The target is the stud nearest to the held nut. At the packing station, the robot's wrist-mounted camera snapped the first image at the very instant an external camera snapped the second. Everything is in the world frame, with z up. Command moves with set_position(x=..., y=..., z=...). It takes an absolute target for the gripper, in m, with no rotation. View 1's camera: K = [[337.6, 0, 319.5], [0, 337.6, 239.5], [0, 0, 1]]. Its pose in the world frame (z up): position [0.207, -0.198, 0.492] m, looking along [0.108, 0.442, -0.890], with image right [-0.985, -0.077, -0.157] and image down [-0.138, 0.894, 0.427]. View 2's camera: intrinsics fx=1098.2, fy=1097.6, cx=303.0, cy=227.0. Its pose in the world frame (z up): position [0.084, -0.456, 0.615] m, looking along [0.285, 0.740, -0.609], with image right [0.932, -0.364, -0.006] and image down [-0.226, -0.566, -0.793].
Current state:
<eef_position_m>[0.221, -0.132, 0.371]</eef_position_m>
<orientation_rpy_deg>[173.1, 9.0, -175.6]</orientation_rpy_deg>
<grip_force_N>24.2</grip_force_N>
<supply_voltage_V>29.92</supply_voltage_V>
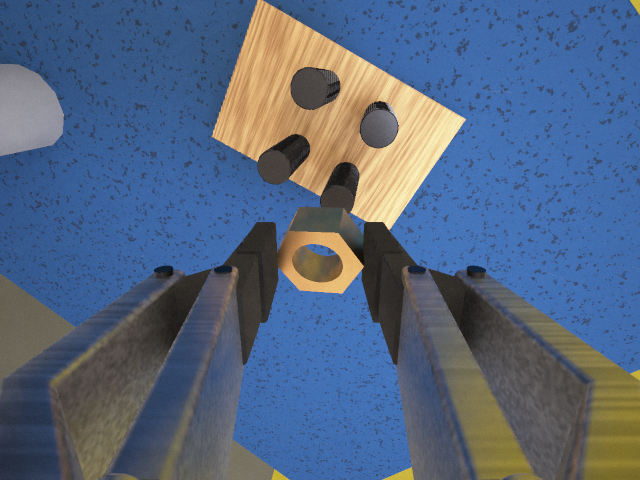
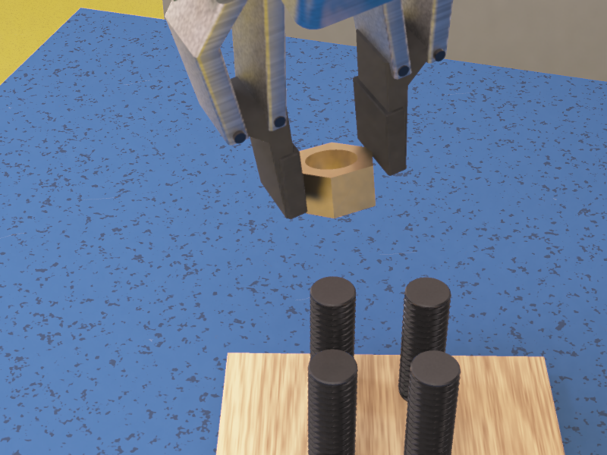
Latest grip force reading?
24.2 N
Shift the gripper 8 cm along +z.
set_position(x=0.221, y=-0.132, z=0.451)
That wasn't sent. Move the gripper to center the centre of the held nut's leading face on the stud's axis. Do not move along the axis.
set_position(x=0.221, y=-0.132, z=0.371)
